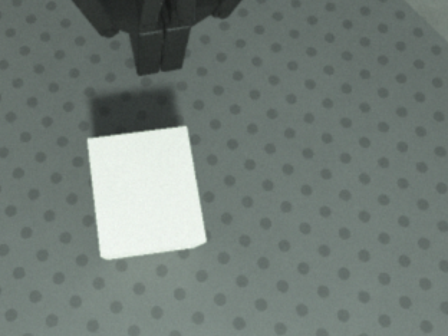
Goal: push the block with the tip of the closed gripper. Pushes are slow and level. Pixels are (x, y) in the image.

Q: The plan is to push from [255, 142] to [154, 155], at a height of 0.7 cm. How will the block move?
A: It slides, and turns counterclockwise by about 35° (seen from above).

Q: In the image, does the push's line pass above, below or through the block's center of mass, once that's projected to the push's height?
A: Above it

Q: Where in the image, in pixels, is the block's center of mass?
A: [144, 196]

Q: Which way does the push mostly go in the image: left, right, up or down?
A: left
